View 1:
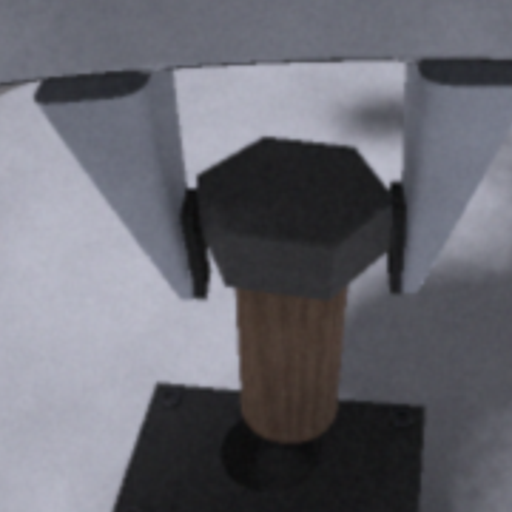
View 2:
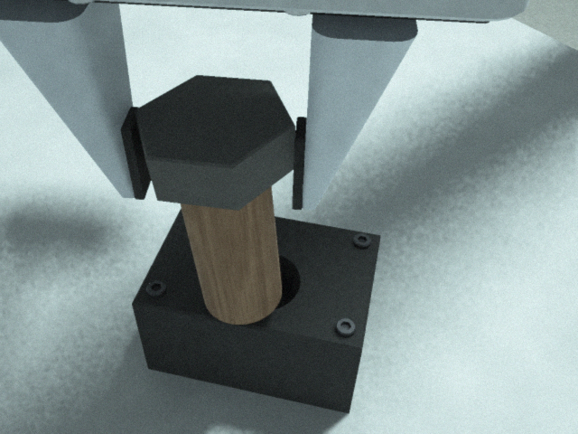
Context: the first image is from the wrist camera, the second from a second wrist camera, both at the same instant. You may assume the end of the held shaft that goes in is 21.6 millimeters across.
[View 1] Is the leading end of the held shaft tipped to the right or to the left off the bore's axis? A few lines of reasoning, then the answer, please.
Leading end at (289, 407)
50 mm back along its center line: (293, 232)
If it were straight, that would be at (269, 233)
The difference has a component of 23.3 px to the right
At about 5.58 px/mm, that's 23.3 / 5.58 = 4.2 mm
Its rear end leans asin(4.2 / 50) = 5° that way, so its leading end points to the left
=> left
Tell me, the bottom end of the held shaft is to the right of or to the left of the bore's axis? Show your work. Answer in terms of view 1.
Leading end at (289, 407), bore at (270, 449)
Gap along the axis ≈ 3.8 mm
Pushed straight in, it lands at (290, 417)
Its miss has a component of 23.9 px to the right
Scale that way ≈ 4.41 px/mm
Offset = 23.9 / 4.41 = 5.4 mm
=> right
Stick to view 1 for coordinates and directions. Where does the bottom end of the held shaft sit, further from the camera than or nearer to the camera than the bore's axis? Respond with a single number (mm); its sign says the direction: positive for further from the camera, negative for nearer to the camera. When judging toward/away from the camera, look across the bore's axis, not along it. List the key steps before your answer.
View 1: leading end at (289, 407), bore at (270, 449)
View 2: leading end at (243, 295), bore at (262, 280)
Let g be the gap along the axis, d the offset away from view 1's camera, and s the offset to the right in view 1
s ≈ 5.4 mm
In view 1 it looks 8.8 mm out along the axis: 0.58 g + 0.82 d - 0.02 s = 8.8
In view 2 it looks -4.1 mm out along the axis: 0.63 g - 0.77 d - 0.02 s = -4.1
Solving: g = 3.7 mm, d = 8.2 mm
=> 8.2
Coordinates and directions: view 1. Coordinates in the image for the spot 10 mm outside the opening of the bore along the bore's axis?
(266, 423)
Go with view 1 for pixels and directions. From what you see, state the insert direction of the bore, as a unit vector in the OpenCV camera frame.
[-0.02, 0.71, 0.70]
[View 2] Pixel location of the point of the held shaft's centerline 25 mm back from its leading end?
(232, 233)
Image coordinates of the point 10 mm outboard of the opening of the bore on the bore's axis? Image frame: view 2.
(262, 257)
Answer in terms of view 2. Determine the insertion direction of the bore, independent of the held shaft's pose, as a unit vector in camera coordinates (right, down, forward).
[-0.03, 0.71, 0.70]
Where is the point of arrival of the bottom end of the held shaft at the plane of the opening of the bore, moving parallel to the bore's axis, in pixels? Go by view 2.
(243, 303)
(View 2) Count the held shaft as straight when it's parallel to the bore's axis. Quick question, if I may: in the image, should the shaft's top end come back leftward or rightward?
It should come back 5° rightward.
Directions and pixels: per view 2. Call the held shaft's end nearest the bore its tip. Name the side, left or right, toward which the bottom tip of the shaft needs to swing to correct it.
left
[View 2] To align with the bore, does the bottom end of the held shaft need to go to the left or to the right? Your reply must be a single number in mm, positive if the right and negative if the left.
5.4
